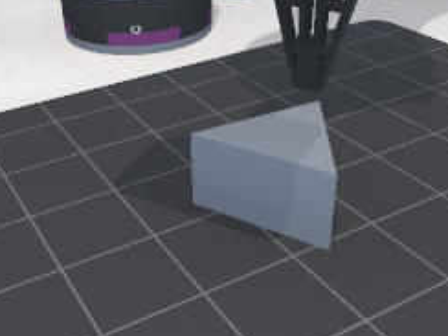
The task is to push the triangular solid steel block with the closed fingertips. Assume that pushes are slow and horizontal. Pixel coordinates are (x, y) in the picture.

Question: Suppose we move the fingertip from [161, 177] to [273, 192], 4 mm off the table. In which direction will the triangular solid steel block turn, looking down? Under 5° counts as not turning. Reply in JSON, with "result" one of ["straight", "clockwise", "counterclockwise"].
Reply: {"result": "counterclockwise"}
